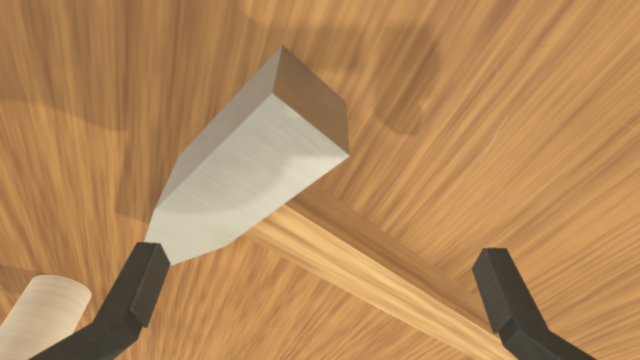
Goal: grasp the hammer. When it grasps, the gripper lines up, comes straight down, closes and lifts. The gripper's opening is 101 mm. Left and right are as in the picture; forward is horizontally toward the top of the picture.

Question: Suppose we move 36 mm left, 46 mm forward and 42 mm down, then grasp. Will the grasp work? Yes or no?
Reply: No
